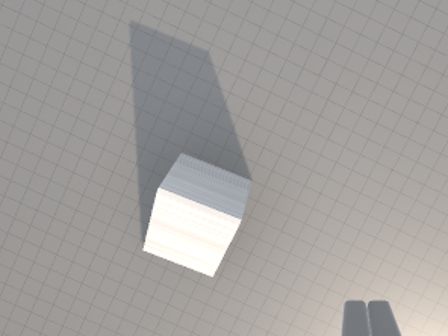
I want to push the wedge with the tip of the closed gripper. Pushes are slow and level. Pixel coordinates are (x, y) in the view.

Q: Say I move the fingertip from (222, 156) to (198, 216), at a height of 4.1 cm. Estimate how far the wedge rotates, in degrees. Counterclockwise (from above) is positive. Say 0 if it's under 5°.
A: 0
